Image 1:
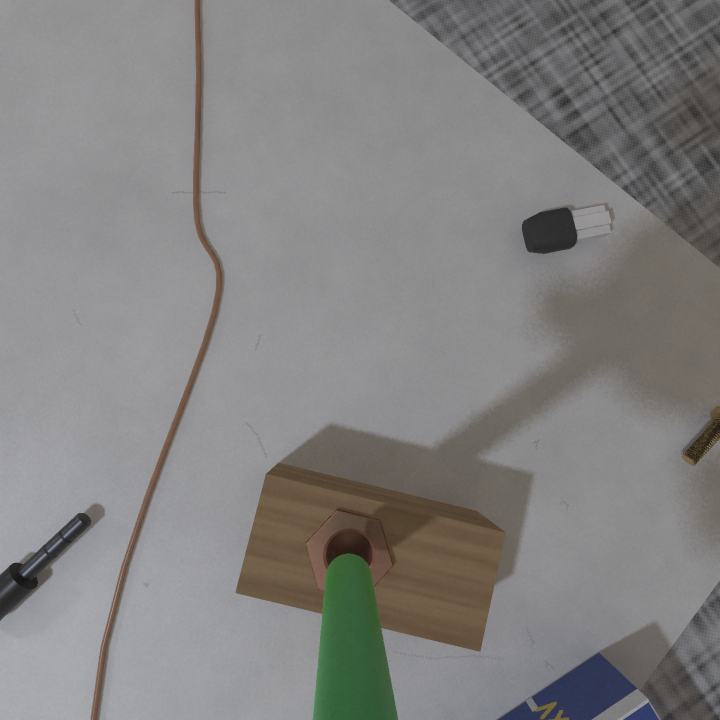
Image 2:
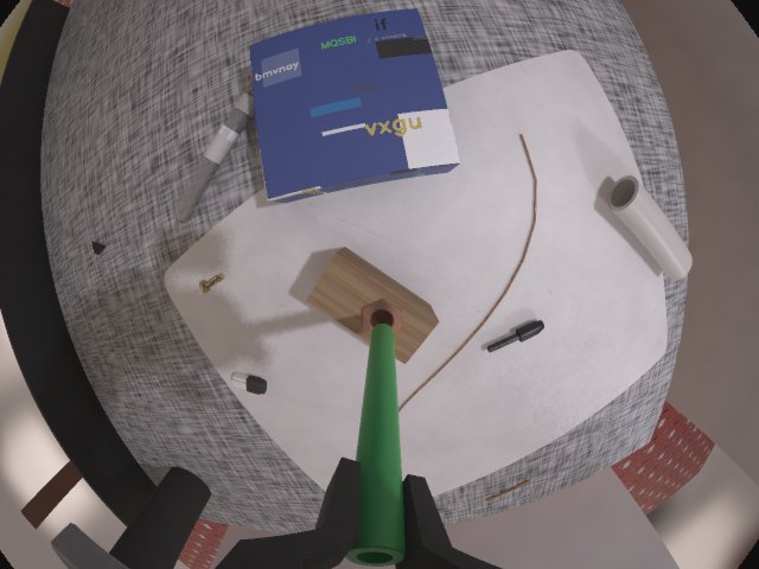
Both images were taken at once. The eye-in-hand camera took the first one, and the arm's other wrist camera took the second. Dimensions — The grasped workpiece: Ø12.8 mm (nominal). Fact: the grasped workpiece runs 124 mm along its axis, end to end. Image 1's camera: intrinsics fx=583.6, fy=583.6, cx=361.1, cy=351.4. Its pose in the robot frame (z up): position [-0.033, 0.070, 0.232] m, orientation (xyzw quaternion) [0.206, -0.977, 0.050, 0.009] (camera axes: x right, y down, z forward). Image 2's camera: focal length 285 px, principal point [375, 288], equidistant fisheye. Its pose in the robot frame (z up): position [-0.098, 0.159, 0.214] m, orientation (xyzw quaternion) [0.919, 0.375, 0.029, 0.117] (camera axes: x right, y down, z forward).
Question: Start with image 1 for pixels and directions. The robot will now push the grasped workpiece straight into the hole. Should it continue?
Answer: Yes. It's lined up and straight, so slide it straight in.
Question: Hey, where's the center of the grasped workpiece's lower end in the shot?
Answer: [348, 577]
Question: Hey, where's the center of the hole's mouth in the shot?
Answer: [349, 555]
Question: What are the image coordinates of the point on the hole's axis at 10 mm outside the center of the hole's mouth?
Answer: [350, 563]
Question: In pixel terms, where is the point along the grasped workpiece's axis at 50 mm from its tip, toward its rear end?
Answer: [352, 650]
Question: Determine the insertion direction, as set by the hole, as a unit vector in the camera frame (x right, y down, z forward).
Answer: [-0.04, 0.09, 0.99]
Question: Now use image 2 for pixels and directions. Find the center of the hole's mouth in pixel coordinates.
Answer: [381, 320]
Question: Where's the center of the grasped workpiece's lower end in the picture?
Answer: [382, 333]
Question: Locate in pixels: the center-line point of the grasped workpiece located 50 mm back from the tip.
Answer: [381, 381]
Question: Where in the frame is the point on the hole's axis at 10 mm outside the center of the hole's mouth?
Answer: [381, 326]
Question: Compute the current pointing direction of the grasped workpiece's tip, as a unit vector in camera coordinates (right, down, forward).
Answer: [0.03, -0.24, 0.97]
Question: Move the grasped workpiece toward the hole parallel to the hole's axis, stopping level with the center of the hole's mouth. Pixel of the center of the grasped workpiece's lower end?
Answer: [382, 320]
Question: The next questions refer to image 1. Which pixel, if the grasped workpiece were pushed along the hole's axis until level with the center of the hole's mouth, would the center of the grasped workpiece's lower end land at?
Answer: [347, 556]
